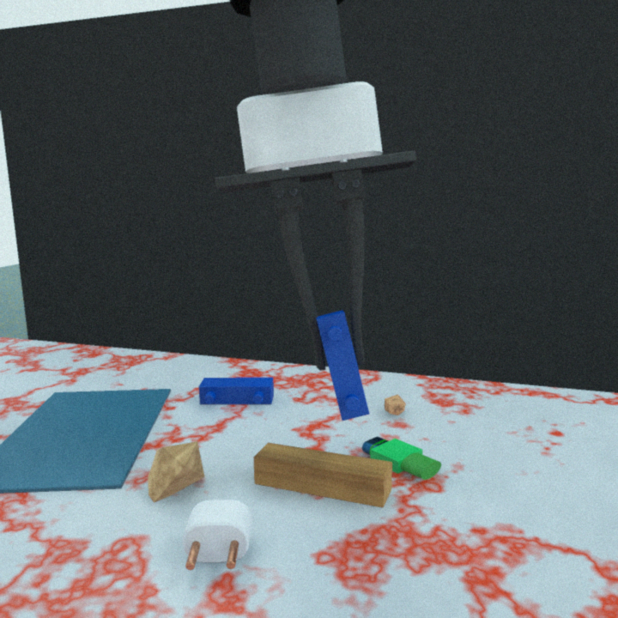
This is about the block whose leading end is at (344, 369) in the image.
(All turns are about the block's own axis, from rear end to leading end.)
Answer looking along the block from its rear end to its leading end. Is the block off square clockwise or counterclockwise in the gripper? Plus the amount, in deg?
Clockwise, 7°

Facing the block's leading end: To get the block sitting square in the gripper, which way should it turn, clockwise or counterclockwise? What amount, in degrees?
Clockwise, 7°

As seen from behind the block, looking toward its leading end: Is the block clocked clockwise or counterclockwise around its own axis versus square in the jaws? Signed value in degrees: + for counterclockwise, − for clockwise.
-7
